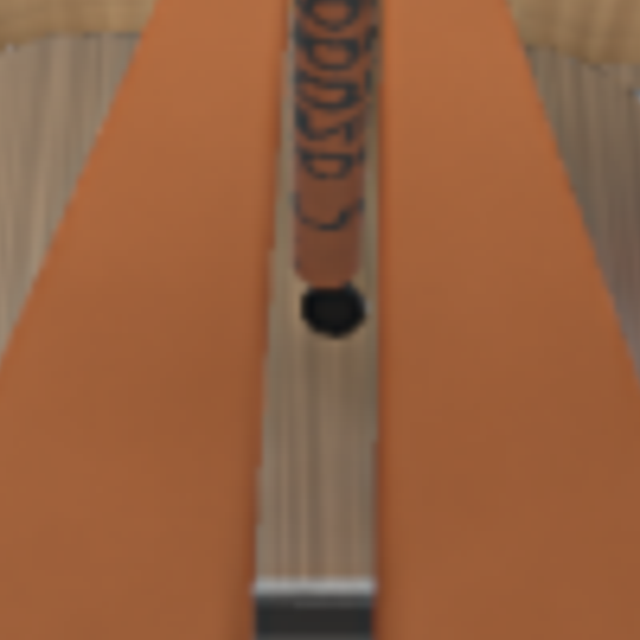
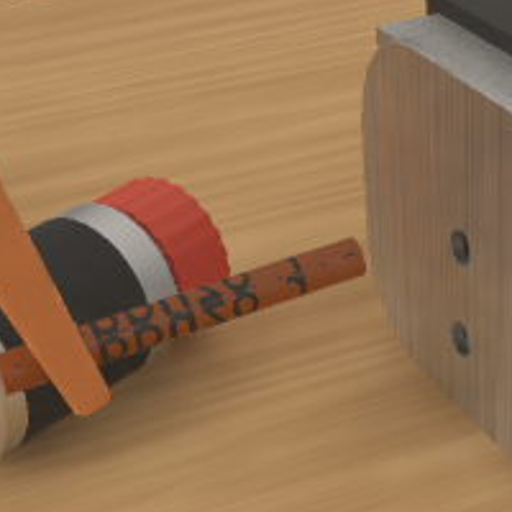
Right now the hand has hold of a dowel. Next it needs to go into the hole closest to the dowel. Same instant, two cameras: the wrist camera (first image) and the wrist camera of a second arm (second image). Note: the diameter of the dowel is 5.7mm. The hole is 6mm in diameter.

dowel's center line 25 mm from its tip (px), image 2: [194, 310]
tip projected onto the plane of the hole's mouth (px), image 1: [319, 344]
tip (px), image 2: [356, 256]
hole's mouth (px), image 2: [460, 247]
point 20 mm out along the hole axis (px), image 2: [338, 279]
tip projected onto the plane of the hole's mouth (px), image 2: [464, 228]
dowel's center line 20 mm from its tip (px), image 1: [330, 123]

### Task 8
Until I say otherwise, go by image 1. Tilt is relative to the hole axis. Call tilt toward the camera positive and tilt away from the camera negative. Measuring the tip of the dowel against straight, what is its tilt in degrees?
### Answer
+4°
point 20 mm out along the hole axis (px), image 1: [342, 205]

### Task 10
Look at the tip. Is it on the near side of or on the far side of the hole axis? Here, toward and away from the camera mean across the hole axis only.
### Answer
near side

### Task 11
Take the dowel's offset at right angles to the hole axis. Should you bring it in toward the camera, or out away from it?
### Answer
Out away from it
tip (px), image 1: [325, 258]

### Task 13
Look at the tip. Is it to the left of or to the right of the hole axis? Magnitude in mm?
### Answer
1 mm left

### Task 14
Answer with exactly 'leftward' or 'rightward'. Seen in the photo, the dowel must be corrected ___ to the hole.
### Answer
rightward
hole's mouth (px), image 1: [333, 308]

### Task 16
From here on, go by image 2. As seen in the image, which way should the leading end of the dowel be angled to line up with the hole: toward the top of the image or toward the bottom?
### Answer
bottom

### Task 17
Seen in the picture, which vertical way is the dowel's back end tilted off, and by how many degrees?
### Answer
Down, 4°

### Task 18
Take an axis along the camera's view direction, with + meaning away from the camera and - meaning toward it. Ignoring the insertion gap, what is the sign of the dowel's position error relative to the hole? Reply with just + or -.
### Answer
-

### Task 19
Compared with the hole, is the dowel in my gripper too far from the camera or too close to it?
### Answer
It's too close to the camera.

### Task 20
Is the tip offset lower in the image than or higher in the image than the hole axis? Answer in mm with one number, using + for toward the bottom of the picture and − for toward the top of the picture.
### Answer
-3

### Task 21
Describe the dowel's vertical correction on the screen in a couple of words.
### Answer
Move it down
